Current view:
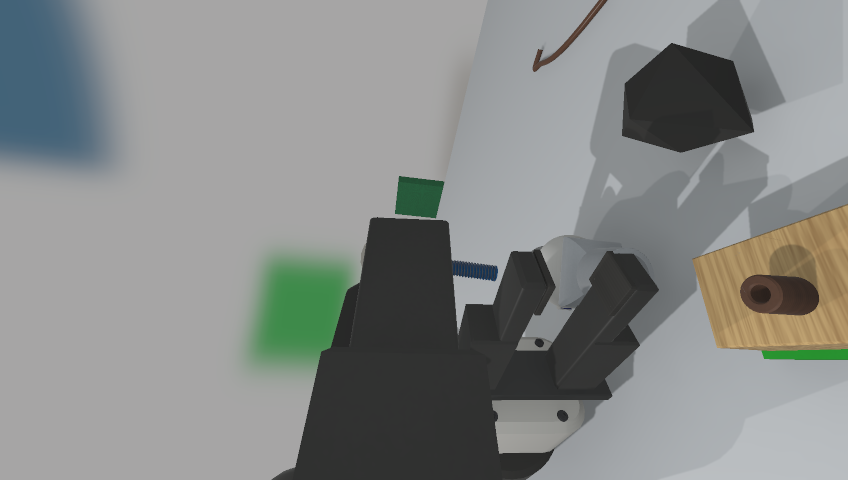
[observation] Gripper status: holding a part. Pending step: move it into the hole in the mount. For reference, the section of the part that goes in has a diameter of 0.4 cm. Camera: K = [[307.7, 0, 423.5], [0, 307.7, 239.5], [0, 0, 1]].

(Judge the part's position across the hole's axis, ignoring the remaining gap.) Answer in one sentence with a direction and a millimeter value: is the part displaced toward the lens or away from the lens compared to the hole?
It is displaced 1.2 mm toward the lens.
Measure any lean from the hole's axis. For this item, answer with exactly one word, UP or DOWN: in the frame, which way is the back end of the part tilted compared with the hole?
UP
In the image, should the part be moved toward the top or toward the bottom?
Bottom
